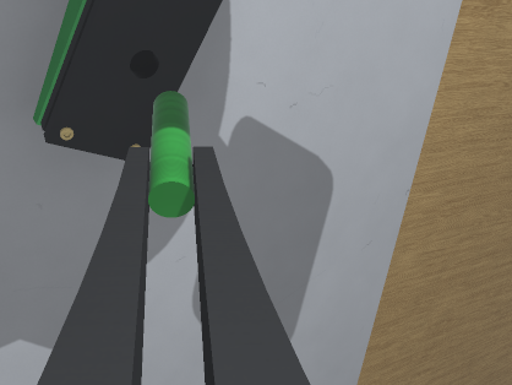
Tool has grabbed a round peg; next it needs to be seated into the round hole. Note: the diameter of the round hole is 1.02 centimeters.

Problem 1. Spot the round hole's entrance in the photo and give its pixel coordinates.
[144, 64]
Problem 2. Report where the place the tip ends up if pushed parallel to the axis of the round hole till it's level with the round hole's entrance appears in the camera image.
[139, 64]
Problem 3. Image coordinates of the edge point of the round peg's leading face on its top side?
[170, 91]
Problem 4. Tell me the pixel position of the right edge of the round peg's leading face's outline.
[188, 106]
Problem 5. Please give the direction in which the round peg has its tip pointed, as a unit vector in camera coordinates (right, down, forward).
[-0.02, -0.57, 0.82]
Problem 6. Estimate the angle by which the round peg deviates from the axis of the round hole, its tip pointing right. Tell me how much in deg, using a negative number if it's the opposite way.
+19
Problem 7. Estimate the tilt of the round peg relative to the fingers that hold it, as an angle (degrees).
0°
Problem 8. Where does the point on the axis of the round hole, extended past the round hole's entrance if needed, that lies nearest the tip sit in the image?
[176, 106]
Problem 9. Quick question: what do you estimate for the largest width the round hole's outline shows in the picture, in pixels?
30 px
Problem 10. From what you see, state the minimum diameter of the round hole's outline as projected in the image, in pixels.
27 px
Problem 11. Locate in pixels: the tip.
[170, 106]
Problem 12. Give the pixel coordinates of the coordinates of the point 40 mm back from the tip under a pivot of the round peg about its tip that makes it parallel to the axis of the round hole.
[232, 188]
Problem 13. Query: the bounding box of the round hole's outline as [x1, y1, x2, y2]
[129, 50, 158, 78]
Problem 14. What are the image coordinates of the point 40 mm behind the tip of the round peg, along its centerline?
[171, 195]
